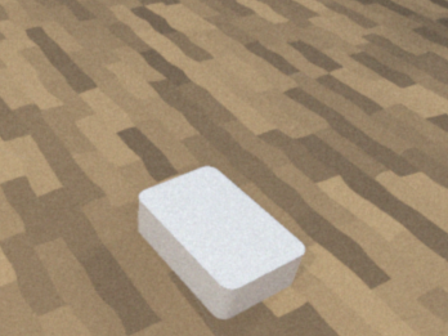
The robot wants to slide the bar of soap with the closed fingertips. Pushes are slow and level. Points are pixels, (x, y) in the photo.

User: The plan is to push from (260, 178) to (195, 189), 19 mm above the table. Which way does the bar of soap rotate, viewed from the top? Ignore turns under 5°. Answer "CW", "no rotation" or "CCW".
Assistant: CCW
